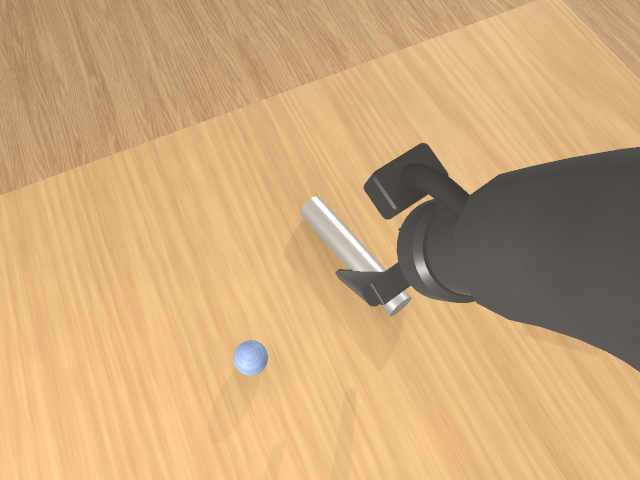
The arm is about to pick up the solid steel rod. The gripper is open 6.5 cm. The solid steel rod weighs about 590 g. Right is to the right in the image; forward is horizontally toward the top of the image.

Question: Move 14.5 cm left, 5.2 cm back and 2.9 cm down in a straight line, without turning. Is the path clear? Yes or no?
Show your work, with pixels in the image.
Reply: Path of the gripper's tip: (371, 252) to (208, 321)
Height above the table: 6.0 cm to 3.1 cm
Nothing is in the way.
Answer: Yes
